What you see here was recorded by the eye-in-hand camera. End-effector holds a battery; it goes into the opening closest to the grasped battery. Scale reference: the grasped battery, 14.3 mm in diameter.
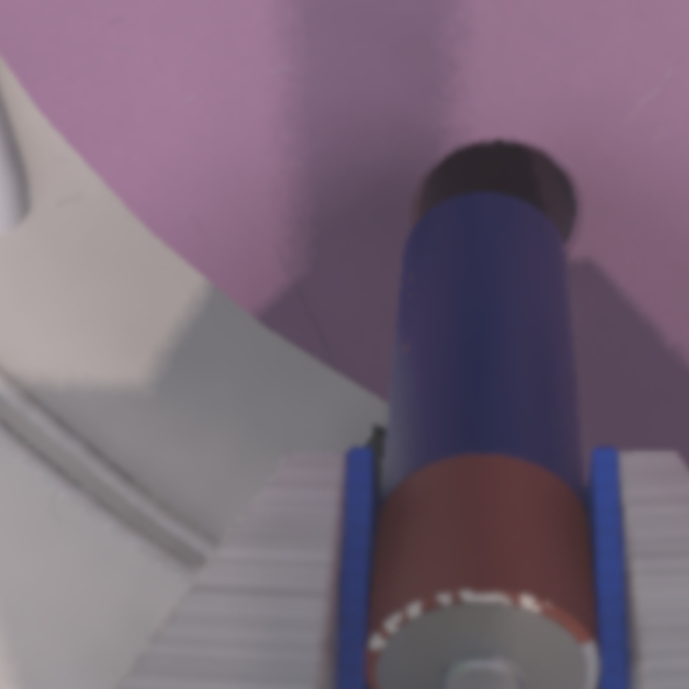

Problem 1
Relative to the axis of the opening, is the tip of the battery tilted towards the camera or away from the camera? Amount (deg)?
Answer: Towards, 1.1°
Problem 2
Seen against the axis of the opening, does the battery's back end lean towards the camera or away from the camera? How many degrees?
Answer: Away, 1.1°
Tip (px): (484, 261)
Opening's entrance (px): (497, 214)
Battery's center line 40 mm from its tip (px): (482, 569)
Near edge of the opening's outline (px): (497, 143)
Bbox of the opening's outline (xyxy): [417, 143, 576, 282]
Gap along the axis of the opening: 9 mm
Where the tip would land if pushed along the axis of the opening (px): (484, 214)
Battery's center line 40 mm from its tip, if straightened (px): (484, 561)
